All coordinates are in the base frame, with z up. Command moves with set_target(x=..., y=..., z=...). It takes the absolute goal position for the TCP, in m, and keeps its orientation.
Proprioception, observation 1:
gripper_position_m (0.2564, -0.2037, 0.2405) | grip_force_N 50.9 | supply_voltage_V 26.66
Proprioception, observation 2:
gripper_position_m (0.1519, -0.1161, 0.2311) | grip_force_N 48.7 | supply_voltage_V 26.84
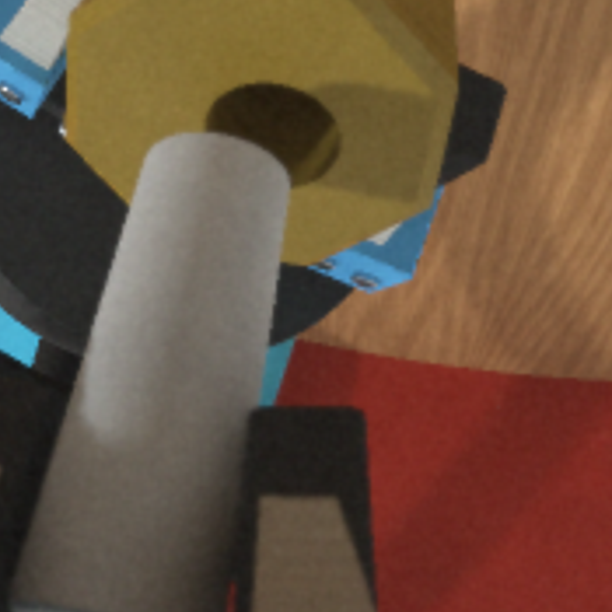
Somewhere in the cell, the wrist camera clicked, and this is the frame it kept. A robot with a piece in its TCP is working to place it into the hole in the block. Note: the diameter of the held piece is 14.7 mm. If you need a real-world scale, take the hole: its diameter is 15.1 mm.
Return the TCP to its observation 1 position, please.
set_target(x=0.2564, y=-0.2037, z=0.2405)
